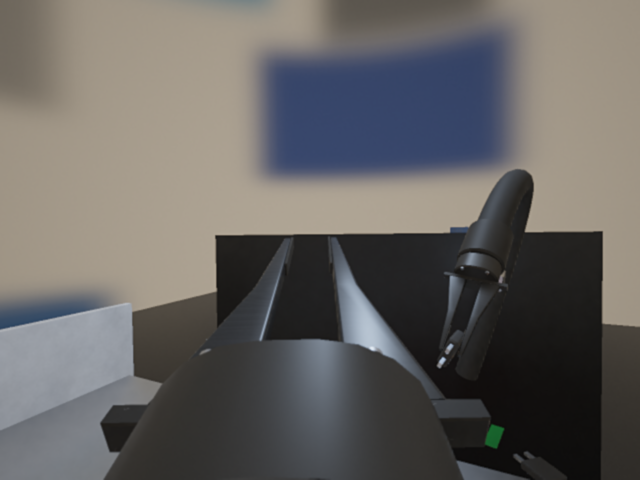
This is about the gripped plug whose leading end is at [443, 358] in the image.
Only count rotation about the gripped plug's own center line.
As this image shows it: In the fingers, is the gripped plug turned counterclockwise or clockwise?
clockwise
